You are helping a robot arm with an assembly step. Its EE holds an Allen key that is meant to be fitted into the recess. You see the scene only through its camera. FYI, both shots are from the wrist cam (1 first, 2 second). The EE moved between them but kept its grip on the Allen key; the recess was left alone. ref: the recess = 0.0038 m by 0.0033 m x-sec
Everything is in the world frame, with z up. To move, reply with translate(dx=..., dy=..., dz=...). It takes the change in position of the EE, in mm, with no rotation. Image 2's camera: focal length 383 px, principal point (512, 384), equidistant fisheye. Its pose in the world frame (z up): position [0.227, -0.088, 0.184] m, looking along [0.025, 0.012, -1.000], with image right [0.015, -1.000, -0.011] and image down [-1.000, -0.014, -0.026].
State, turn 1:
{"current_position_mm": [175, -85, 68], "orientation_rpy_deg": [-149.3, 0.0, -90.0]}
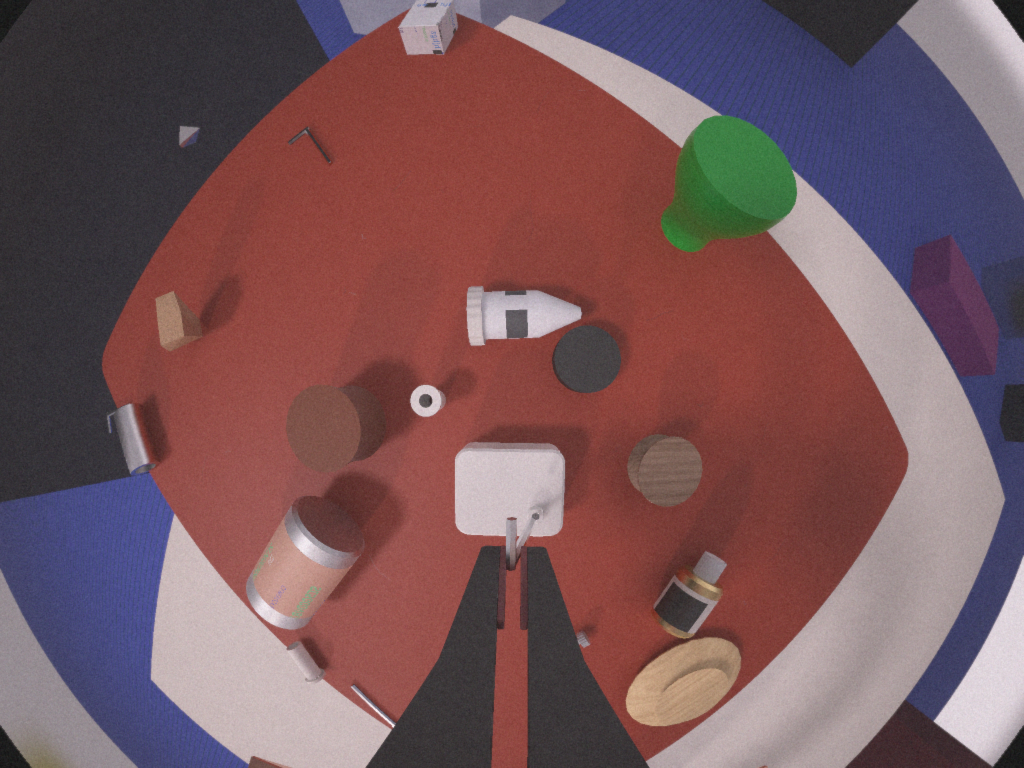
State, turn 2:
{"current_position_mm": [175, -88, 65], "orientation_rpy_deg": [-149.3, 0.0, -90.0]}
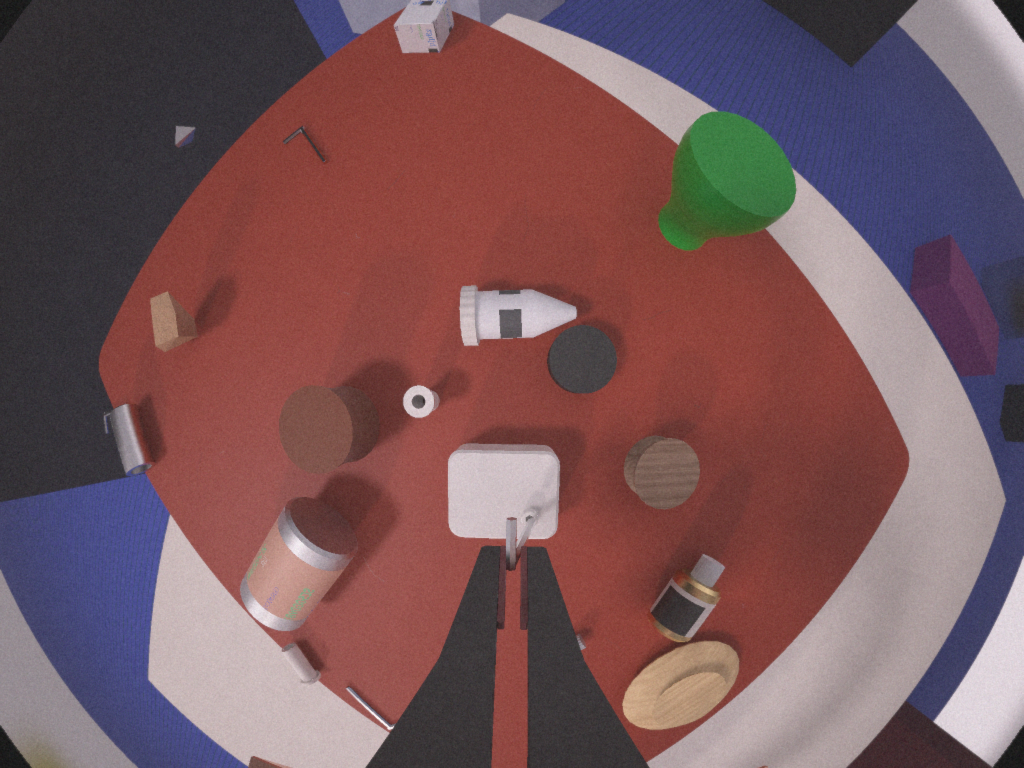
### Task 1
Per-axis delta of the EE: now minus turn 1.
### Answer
[0, -3, -3]

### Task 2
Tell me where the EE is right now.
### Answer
[175, -88, 65]

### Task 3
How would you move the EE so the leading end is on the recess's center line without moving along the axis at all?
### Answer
translate(dx=0, dy=1, dz=0)
